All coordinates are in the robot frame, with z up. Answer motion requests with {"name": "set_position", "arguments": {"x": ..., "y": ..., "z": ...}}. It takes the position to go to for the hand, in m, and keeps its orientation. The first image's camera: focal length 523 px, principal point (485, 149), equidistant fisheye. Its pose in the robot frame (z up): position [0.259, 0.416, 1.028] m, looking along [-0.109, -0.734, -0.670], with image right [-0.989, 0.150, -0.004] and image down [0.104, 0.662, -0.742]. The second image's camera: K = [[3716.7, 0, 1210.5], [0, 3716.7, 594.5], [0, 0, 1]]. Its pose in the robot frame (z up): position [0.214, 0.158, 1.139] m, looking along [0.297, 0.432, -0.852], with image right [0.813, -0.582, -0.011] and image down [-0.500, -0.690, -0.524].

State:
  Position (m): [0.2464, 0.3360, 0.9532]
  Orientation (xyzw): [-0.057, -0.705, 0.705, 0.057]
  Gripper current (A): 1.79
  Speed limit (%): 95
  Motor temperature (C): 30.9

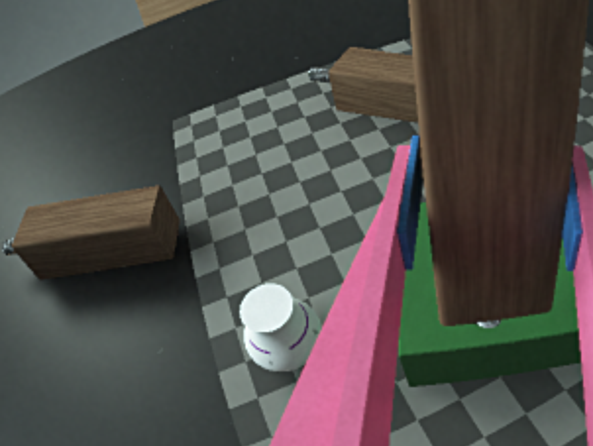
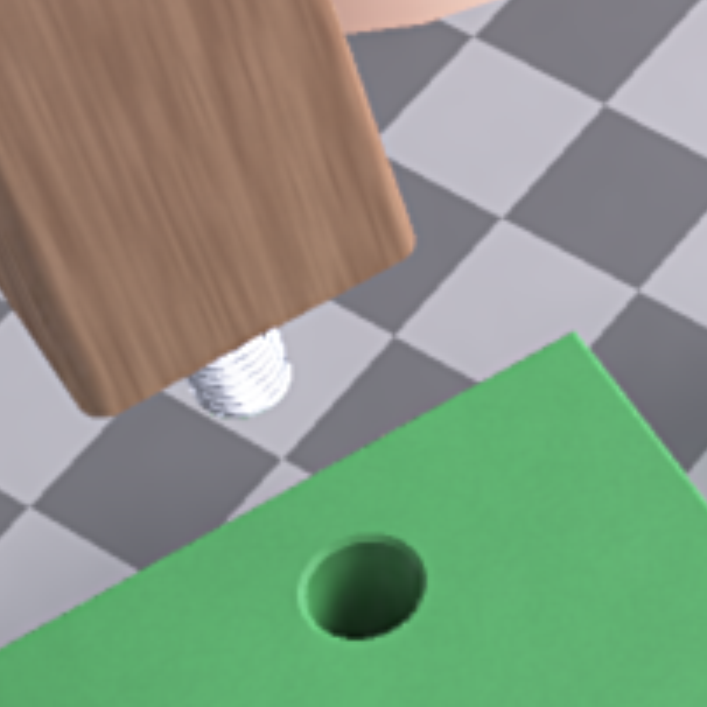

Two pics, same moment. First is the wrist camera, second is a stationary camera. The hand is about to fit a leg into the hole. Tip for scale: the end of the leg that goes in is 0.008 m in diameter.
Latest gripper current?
1.79 A
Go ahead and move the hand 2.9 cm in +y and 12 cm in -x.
{"name": "set_position", "arguments": {"x": 0.1264, "y": 0.3650, "z": 0.9532}}
